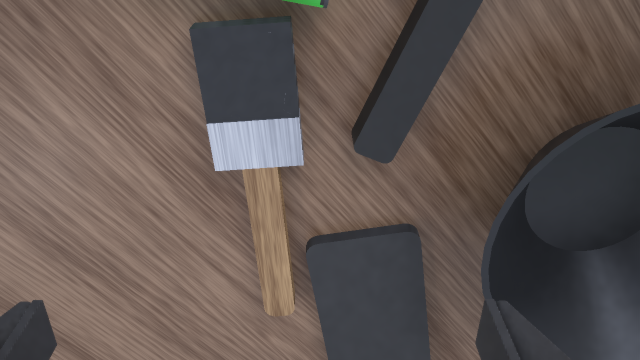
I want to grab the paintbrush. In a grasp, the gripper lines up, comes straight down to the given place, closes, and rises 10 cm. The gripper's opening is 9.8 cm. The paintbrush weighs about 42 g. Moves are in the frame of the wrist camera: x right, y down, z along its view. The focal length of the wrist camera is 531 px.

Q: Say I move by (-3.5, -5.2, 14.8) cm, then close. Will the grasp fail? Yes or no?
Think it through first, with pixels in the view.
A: Open fingertips: (129, 141) and (323, 142)
Their height above the table: 0.5 cm
Way in: clear.
The fingers overlap it by 0.8 cm from their tips.
Width at the pads: 4.6 cm
Once gripped, the pads press on it about 5° from head-on.
Weight: about 42 g
Center of mass: (260, 159), 0.9 cm horizontally from the middle of where it's gripped
The pads can hold that.
Answer: No

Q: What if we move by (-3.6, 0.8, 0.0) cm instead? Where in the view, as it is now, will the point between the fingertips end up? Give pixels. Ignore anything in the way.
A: (111, 357)

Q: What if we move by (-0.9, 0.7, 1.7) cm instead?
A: (240, 332)

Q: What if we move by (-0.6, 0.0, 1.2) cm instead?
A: (247, 308)

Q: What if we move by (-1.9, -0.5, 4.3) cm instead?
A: (218, 267)

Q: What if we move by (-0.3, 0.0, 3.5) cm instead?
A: (266, 289)

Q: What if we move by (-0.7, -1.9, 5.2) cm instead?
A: (260, 219)

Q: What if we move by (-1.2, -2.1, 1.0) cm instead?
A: (222, 226)
